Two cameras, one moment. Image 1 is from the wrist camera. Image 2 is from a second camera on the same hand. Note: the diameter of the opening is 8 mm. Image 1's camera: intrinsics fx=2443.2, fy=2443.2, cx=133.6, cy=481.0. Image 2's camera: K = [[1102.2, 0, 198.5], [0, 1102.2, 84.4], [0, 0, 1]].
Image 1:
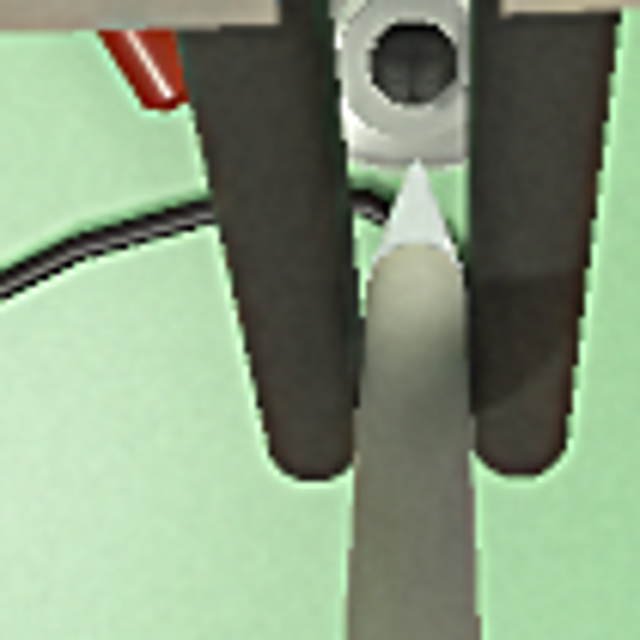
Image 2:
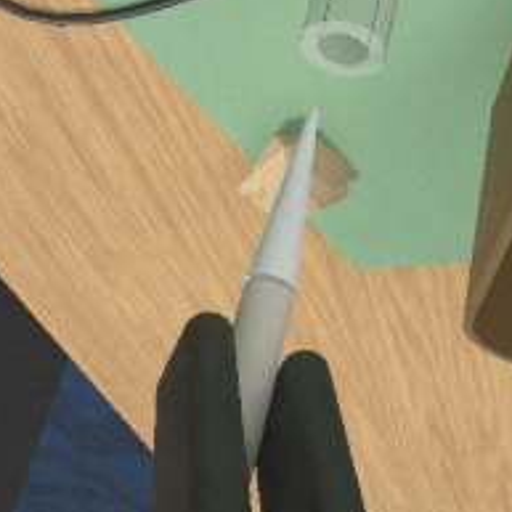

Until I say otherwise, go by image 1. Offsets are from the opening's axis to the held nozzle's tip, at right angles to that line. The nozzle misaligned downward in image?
Yes
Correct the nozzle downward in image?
No
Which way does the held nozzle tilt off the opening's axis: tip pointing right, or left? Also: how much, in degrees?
0.0 degrees
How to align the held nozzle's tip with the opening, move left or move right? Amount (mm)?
left, 0.6 mm
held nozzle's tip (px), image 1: [416, 170]
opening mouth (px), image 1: [413, 63]
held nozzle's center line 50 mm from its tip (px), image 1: [414, 376]
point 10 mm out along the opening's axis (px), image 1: [413, 92]
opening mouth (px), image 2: [342, 49]
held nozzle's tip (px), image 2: [313, 111]
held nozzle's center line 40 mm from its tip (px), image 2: [255, 343]
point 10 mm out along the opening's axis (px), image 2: [329, 100]
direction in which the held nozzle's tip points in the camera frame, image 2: [0.26, -0.79, 0.56]
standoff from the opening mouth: 7.7 mm
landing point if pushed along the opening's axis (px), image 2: [323, 73]
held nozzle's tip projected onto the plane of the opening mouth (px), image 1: [416, 146]
